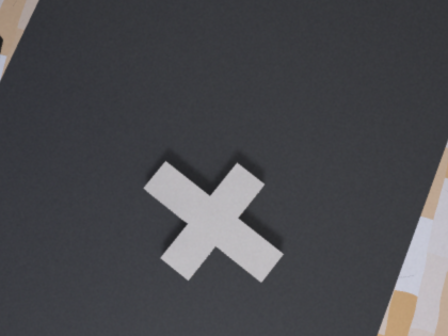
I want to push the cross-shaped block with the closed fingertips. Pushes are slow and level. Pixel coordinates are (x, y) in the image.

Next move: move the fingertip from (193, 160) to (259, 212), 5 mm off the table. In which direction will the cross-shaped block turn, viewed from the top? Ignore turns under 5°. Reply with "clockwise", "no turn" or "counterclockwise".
clockwise
